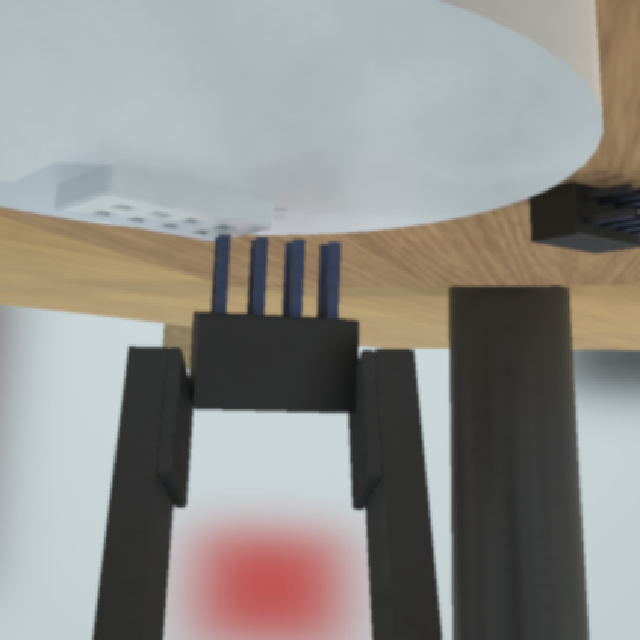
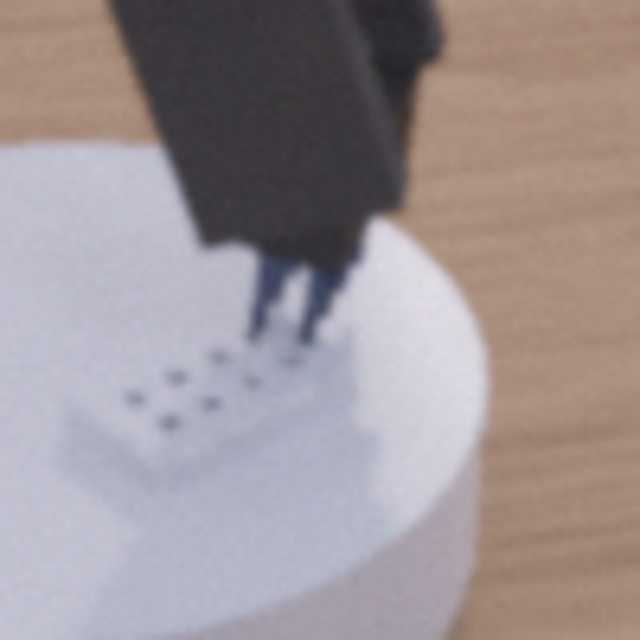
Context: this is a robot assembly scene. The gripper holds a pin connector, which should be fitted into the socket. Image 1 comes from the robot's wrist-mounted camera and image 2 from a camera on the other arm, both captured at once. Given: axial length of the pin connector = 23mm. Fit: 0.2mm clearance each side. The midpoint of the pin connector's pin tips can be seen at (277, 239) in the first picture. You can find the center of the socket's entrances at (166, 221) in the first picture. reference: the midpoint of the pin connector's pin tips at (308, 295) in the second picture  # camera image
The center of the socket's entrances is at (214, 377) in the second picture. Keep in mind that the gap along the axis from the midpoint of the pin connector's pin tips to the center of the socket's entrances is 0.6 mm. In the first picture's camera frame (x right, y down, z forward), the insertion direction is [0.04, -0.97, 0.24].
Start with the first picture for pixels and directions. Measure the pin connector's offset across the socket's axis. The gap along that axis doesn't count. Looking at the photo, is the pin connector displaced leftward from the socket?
No

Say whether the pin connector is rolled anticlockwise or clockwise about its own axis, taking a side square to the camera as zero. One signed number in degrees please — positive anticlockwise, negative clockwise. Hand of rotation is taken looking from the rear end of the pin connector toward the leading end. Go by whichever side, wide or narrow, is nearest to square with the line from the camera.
-10.2

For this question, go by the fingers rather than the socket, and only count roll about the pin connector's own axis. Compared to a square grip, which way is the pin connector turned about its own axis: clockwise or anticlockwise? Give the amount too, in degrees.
10.0 degrees clockwise

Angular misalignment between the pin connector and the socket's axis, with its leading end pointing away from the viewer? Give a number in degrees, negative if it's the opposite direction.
-5.8

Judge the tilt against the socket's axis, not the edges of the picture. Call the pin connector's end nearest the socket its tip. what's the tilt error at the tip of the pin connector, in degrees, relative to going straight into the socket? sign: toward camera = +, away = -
+5.8°

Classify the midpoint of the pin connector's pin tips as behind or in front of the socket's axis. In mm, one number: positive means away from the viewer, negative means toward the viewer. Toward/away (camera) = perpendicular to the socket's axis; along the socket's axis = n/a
5.5

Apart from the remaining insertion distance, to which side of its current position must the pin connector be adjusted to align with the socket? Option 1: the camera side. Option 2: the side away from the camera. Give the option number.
1

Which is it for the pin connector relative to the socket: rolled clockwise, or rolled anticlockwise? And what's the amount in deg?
28.9 degrees anticlockwise
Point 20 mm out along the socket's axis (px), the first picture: (153, 378)
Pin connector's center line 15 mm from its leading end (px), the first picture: (271, 349)
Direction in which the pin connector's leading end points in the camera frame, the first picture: [0.05, -0.99, 0.14]
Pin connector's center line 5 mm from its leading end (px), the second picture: (313, 253)
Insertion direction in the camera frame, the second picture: [-0.06, 0.84, 0.54]
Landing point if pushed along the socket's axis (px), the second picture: (307, 299)
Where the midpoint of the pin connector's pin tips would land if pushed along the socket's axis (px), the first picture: (277, 235)

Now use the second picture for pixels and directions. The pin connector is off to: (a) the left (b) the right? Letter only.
b

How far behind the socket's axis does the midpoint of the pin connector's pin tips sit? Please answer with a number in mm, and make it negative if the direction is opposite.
13.4

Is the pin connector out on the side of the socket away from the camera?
Yes
